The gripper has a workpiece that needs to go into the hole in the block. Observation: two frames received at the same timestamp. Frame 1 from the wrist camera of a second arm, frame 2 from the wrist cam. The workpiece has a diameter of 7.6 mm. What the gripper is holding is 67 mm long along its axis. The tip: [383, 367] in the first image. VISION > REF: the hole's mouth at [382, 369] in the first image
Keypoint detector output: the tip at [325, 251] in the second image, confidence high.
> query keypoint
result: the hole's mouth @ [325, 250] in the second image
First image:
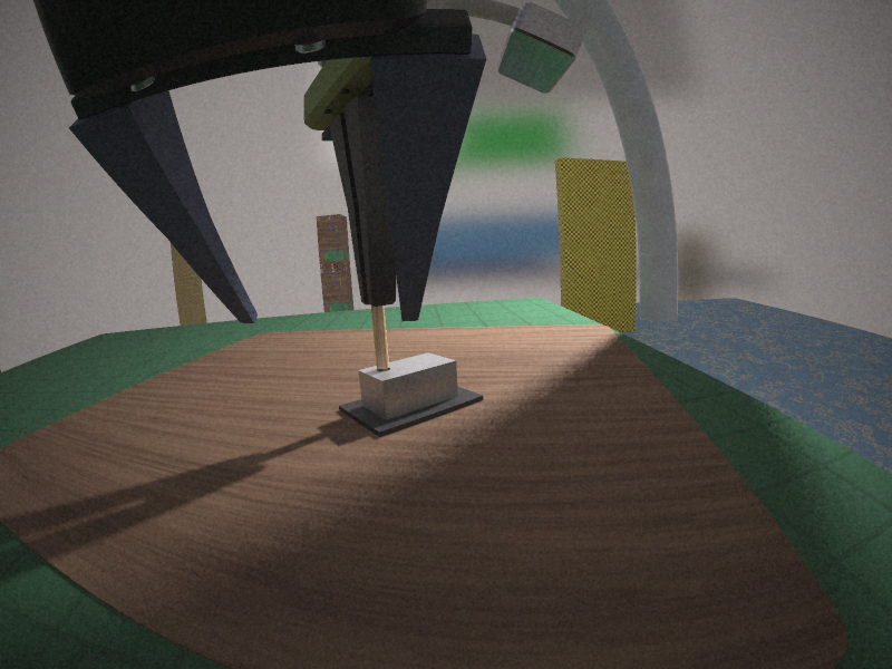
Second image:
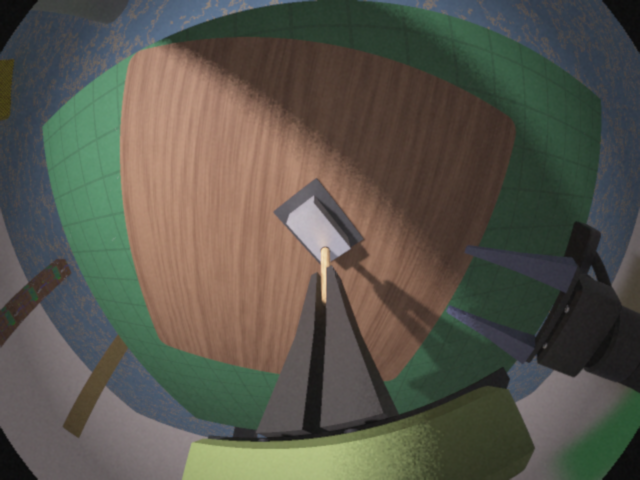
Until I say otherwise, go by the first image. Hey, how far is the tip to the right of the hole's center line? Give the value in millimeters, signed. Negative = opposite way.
0.2
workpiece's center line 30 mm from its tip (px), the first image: [378, 318]
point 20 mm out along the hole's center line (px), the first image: [379, 336]
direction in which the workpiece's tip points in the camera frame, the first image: [0.05, 0.97, 0.22]
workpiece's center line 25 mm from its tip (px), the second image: [326, 266]
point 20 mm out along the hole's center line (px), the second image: [325, 262]
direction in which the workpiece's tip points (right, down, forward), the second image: [0.00, -0.44, 0.90]
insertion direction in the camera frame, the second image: [0.00, -0.44, 0.90]
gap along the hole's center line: 1.3 mm
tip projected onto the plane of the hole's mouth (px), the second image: [325, 250]
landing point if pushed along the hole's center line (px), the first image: [383, 369]
